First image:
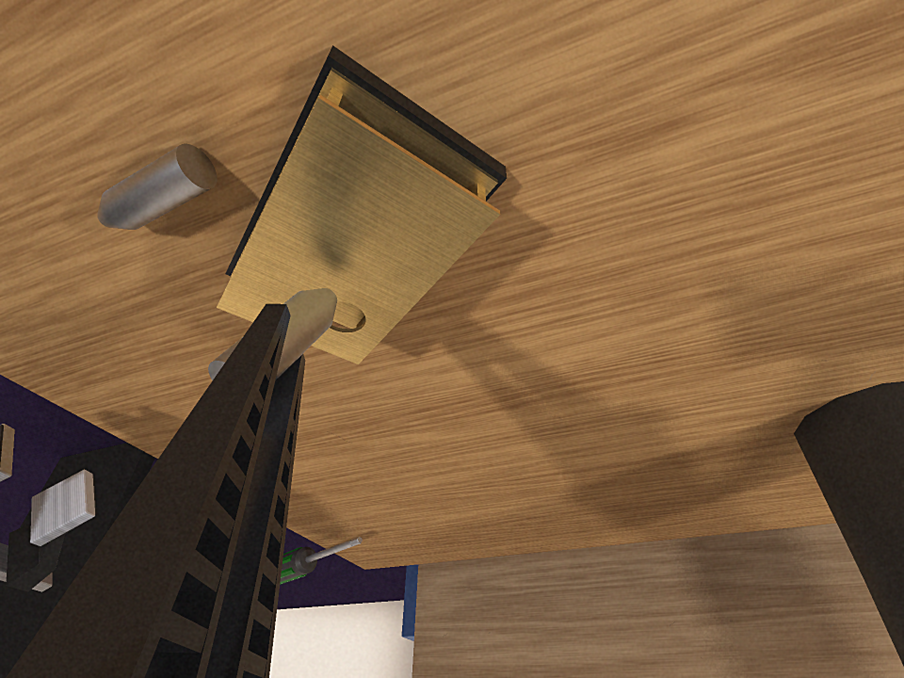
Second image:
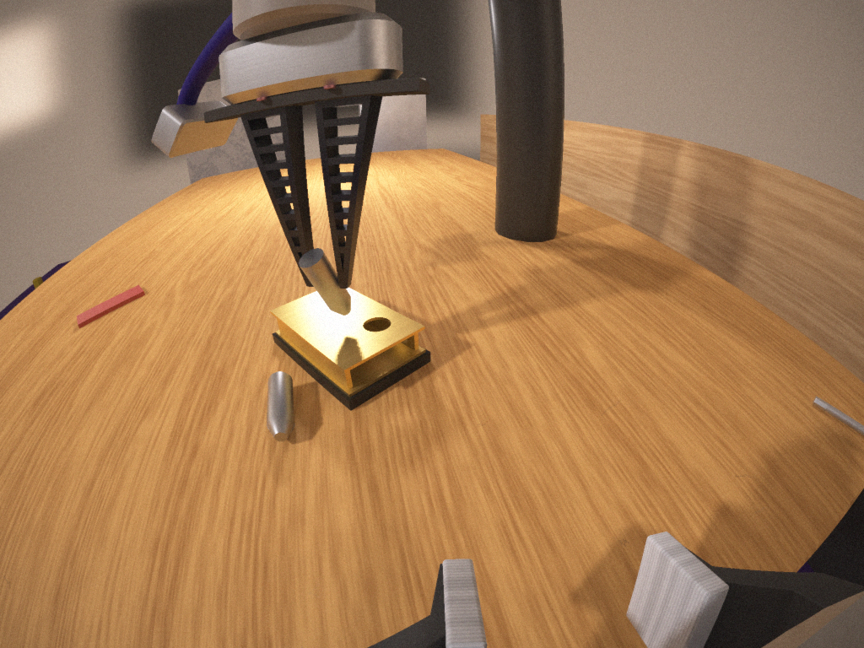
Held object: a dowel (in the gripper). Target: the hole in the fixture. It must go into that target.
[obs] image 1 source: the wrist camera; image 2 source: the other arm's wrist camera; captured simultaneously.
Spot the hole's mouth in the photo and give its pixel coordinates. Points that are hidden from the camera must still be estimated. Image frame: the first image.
(342, 317)
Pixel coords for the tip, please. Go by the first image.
(328, 296)
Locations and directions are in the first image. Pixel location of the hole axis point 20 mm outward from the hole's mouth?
(332, 363)
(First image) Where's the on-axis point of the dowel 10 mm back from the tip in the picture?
(309, 313)
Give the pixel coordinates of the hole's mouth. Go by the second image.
(376, 324)
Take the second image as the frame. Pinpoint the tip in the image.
(346, 311)
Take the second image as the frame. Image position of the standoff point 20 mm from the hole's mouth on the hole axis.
(373, 292)
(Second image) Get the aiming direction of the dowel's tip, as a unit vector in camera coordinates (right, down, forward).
[0.26, 0.60, 0.76]
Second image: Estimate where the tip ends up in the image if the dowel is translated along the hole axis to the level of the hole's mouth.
(347, 322)
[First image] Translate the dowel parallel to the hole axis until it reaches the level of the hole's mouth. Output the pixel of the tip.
(332, 280)
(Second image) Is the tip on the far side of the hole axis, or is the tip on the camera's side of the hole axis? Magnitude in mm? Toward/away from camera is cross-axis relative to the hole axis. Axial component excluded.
6.3 mm to the far side
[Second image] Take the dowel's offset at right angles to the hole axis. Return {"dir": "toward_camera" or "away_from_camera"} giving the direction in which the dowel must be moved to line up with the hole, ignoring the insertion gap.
{"dir": "toward_camera"}
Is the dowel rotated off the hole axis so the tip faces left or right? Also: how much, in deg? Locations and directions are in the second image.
18 deg right
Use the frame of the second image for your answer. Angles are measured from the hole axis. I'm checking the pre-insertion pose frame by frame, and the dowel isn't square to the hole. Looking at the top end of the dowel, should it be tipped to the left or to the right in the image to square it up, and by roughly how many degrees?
To the right, about 18°
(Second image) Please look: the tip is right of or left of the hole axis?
left
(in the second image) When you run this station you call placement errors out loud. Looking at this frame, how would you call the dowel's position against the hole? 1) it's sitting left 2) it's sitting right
1
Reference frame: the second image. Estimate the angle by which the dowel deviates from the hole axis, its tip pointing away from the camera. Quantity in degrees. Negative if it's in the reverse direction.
16
